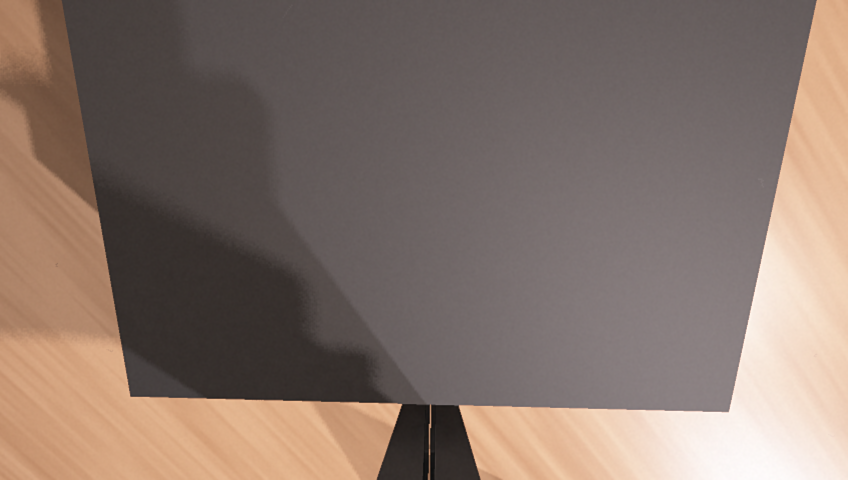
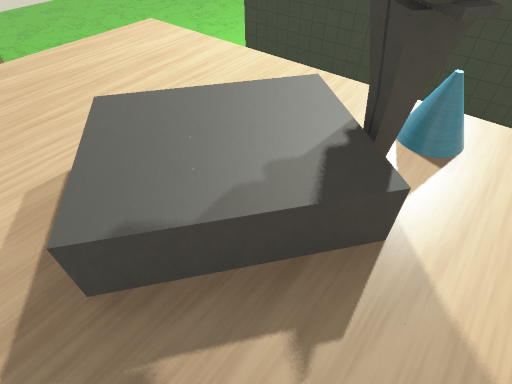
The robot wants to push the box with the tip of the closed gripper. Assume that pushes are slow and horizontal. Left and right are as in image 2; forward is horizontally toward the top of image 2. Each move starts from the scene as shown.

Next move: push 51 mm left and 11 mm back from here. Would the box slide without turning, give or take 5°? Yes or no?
Yes

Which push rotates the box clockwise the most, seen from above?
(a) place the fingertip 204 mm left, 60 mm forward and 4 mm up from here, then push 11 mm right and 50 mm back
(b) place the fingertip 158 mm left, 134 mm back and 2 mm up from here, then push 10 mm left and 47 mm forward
(b)

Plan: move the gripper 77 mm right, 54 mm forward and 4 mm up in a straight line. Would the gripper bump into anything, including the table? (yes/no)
yes

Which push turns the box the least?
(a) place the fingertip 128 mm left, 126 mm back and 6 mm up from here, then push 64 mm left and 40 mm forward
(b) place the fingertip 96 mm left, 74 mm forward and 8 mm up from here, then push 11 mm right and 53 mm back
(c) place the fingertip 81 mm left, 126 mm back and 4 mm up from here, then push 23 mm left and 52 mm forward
(c)

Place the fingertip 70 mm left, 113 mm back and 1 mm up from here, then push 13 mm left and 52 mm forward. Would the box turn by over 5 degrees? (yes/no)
yes

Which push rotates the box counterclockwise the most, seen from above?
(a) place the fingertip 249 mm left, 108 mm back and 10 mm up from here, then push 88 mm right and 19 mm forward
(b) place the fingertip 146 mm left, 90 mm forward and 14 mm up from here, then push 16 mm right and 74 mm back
(a)

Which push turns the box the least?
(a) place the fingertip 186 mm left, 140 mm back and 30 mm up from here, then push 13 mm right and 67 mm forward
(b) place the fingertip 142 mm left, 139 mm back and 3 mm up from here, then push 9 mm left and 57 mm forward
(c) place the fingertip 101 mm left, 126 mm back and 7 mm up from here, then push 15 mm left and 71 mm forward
(c)

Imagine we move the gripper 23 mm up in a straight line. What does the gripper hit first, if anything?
Nothing

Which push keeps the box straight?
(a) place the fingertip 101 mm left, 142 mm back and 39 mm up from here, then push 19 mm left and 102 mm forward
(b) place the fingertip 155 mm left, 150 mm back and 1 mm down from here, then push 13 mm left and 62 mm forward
(a)
